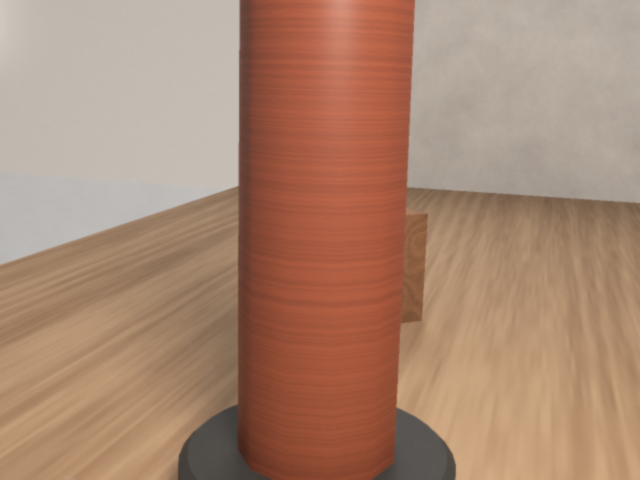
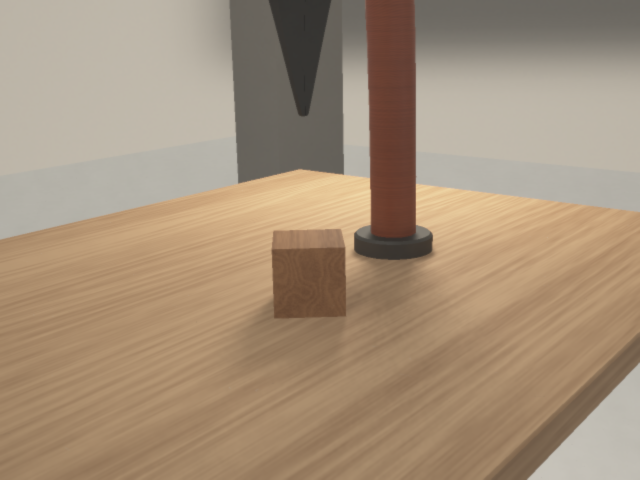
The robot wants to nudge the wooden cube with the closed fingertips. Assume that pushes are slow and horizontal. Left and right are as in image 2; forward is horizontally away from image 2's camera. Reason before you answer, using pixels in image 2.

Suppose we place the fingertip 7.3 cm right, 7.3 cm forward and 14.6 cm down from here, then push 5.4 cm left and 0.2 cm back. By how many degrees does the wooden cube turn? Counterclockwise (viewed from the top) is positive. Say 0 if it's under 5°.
Center of mass: [308, 272]
Path: [388, 265] to [329, 267]
The line of the push goes through the center of mass.
That leaves almost no lever to turn it.
Answer: 0
